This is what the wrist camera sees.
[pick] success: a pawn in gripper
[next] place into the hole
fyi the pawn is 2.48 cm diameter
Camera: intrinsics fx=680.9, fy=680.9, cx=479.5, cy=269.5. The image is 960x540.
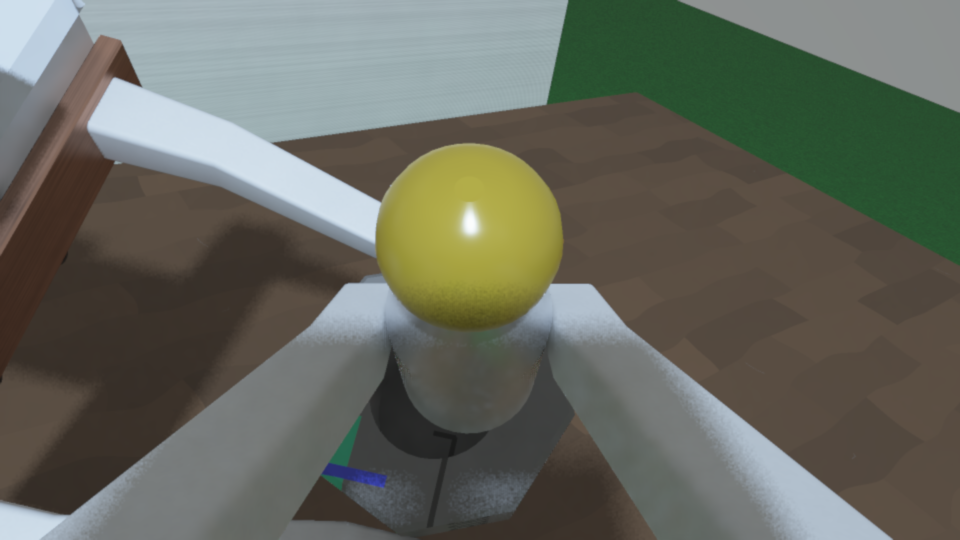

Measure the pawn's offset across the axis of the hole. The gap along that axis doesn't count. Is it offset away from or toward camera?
Toward
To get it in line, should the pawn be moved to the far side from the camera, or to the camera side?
To the far side from the camera, 1.1 mm.
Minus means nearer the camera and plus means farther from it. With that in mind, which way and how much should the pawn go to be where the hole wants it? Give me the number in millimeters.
+1.1 mm
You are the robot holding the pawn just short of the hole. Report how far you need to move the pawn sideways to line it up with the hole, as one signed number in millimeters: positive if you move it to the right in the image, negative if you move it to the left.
-7.0 mm
